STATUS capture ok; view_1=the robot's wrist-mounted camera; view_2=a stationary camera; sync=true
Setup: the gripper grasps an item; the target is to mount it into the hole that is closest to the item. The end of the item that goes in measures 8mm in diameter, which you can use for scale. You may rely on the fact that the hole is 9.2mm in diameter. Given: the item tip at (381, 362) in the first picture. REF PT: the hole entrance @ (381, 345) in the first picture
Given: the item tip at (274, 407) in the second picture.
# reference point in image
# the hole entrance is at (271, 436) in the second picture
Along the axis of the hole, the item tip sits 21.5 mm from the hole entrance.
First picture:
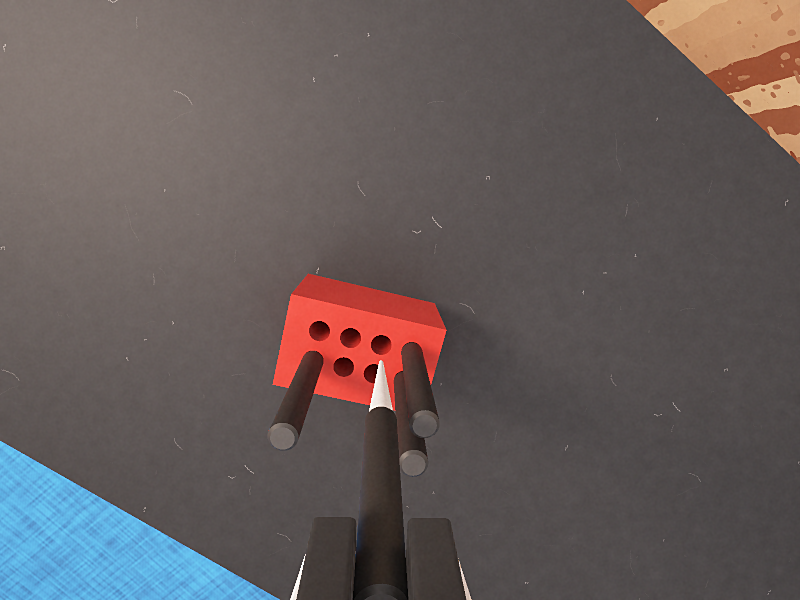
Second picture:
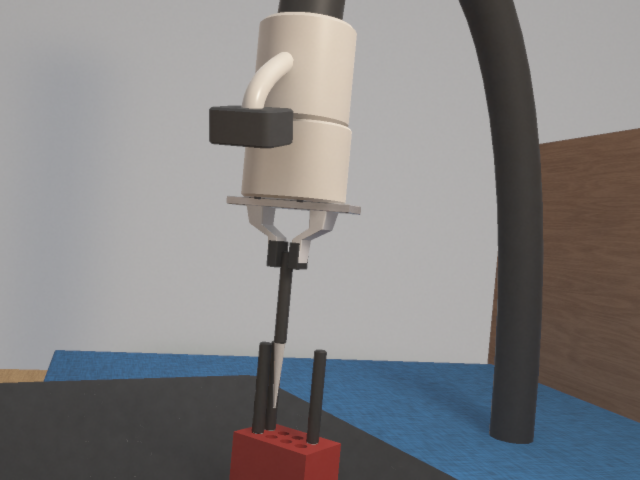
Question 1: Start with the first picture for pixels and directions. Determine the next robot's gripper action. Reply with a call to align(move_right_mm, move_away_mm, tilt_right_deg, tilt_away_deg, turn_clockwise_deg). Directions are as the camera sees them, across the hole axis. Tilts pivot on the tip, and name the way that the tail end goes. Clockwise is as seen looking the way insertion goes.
align(0.0, 0.0, 0, 0, 0)
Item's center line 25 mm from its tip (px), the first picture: (381, 388)
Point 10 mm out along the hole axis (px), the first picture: (381, 352)
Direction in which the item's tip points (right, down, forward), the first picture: [-0.04, -0.23, 0.97]
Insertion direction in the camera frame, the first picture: [-0.04, -0.23, 0.97]
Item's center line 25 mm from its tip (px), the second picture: (277, 374)
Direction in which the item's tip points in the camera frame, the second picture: [-0.09, 1.00, 0.01]
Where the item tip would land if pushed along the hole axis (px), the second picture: (271, 436)
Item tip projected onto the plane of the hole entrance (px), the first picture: (381, 344)
